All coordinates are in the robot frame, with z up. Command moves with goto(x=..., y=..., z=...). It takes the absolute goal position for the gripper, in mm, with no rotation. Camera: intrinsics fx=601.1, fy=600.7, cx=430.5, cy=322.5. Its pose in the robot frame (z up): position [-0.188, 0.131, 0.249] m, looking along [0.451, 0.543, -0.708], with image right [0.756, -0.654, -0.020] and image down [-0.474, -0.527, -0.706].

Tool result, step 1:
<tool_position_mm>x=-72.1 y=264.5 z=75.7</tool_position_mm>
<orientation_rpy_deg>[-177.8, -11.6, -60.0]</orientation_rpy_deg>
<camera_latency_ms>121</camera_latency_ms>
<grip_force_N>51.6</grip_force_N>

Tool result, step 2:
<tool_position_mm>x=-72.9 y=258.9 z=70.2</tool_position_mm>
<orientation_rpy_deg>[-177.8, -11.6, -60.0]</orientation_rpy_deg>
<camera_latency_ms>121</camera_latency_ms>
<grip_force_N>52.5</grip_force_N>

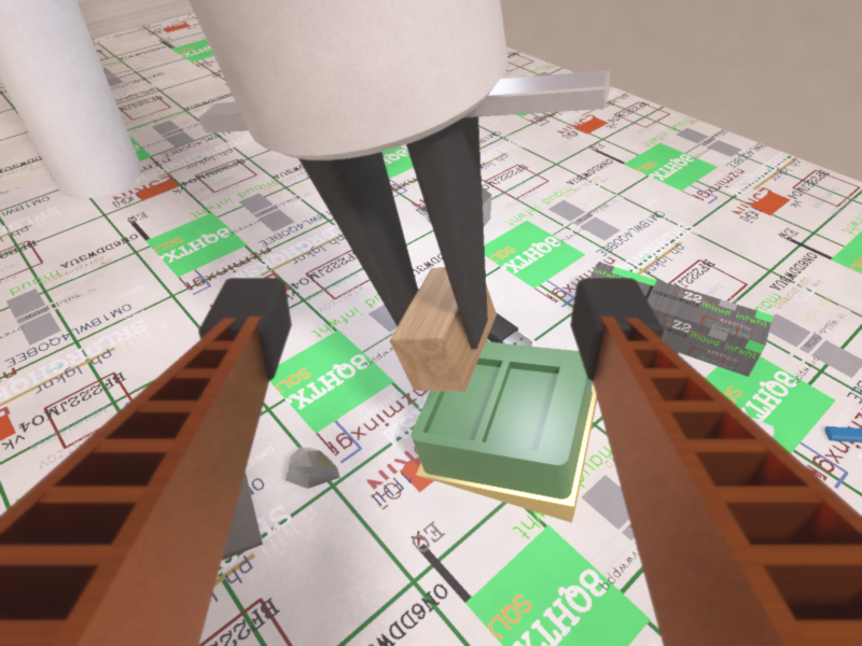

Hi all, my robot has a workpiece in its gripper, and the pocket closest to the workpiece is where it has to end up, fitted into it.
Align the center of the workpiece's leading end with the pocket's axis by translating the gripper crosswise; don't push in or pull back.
goto(x=-71.8, y=263.6, z=69.5)
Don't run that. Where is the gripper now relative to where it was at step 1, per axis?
x=-0.8 y=-5.6 z=-5.5
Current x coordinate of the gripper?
-72.9 mm
